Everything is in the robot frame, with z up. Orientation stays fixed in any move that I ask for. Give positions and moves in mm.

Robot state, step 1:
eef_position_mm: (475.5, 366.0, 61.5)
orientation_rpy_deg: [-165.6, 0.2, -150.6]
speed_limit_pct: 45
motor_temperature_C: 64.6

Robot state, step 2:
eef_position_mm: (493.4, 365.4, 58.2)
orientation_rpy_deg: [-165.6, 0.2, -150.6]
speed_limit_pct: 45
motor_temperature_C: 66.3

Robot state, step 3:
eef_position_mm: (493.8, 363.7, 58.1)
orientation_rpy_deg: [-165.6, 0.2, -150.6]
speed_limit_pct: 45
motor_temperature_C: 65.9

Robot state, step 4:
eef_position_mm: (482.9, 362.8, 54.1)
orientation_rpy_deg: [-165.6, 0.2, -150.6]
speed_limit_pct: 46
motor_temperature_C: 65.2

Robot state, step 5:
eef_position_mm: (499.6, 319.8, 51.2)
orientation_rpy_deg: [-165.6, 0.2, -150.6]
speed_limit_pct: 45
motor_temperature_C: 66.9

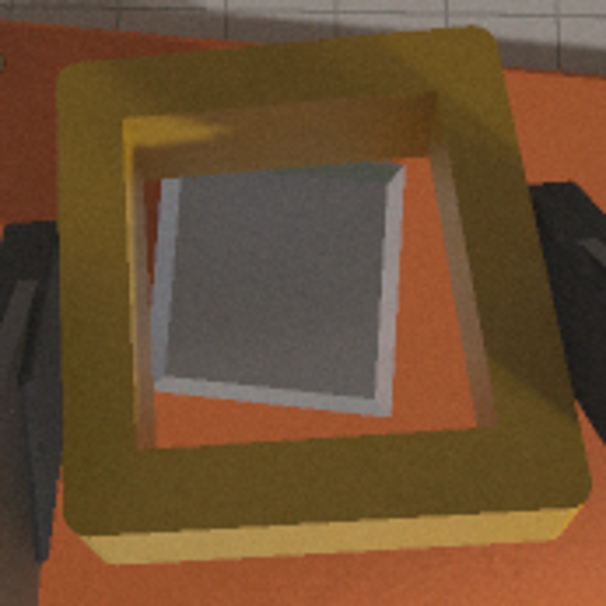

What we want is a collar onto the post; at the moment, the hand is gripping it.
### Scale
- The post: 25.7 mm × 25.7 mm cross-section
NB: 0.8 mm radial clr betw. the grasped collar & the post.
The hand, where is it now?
(499.6, 319.8, 51.2)
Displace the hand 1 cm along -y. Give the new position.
(499.6, 309.8, 51.2)
